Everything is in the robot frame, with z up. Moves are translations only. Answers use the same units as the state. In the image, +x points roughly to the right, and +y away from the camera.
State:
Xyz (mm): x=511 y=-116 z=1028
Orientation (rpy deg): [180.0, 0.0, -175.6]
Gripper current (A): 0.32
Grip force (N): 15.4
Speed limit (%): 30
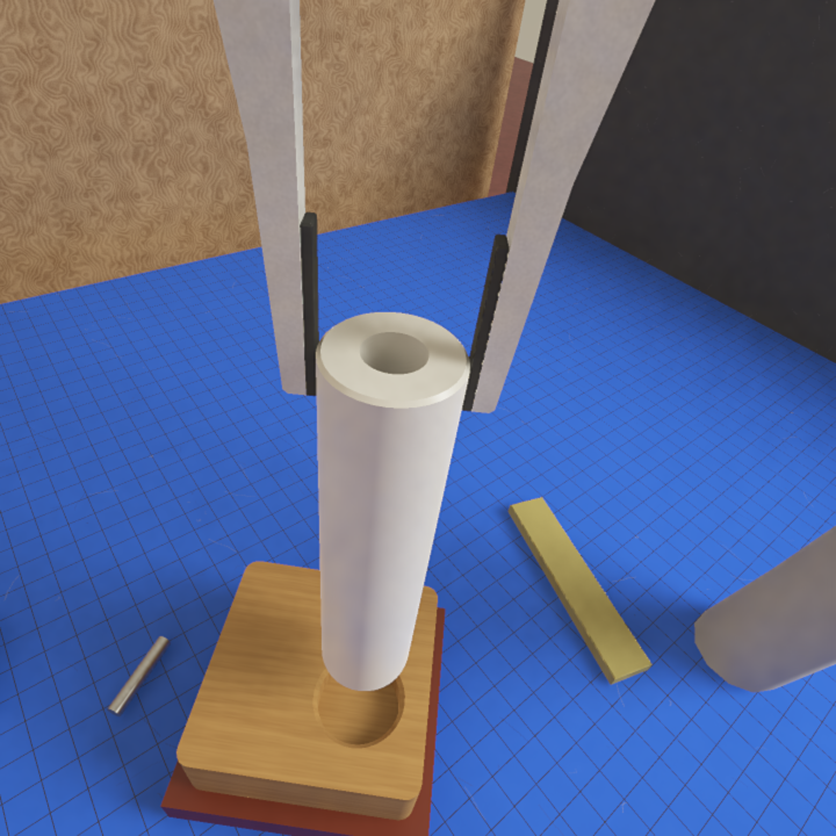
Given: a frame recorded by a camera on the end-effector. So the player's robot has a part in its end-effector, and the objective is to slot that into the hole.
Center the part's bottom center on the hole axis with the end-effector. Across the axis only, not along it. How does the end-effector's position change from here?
x=0 y=-9 z=0
